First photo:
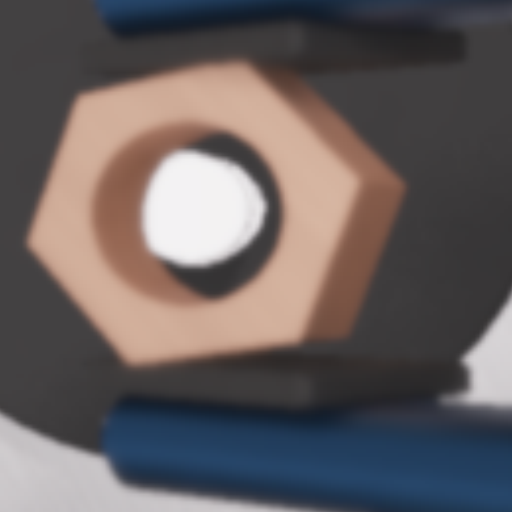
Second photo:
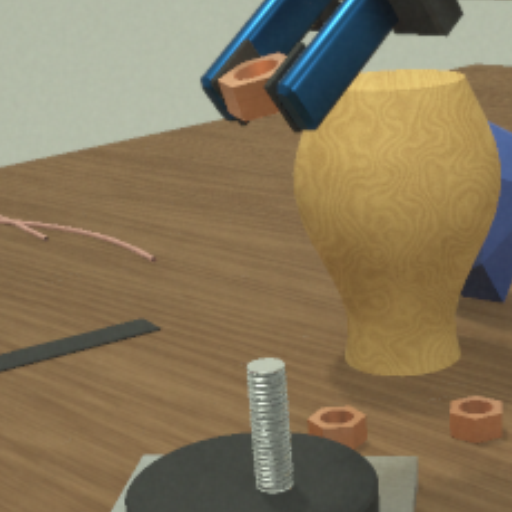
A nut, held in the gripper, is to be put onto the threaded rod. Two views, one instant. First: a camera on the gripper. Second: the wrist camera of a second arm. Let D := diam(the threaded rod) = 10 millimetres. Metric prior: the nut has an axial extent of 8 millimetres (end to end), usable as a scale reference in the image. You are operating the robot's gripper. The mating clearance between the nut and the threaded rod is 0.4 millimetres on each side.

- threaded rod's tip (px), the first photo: (189, 208)
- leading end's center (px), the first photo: (238, 217)
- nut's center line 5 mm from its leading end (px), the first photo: (207, 215)
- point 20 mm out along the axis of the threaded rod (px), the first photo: (175, 207)
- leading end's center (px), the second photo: (267, 104)
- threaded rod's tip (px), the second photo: (265, 364)
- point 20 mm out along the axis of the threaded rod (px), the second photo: (259, 287)
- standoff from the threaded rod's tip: 63.2 mm
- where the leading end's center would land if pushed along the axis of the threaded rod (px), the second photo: (285, 358)
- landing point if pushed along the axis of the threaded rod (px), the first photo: (263, 216)
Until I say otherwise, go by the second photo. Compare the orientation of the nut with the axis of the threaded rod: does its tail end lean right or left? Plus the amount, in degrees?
left, 14°
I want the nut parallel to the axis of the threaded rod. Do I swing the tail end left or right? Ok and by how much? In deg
right, 14°
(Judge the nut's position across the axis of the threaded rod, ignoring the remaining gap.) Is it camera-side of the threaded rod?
No.
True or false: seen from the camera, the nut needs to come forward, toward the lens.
True
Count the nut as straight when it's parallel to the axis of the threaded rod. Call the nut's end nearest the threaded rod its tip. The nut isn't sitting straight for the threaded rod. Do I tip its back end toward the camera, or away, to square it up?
Away
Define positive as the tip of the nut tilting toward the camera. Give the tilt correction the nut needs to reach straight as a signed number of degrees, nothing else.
10
